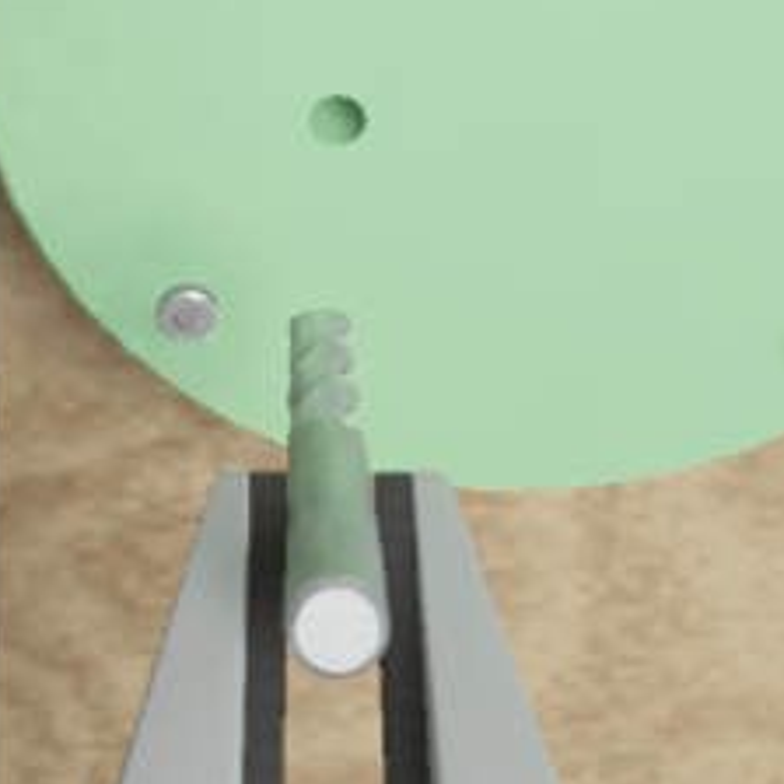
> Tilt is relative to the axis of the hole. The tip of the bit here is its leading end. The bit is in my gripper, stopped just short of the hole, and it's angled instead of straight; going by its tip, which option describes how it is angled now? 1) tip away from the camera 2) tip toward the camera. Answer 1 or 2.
1
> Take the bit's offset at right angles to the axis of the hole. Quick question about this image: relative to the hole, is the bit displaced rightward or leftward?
It's displaced leftward.
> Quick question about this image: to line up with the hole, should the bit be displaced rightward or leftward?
It should be displaced rightward.
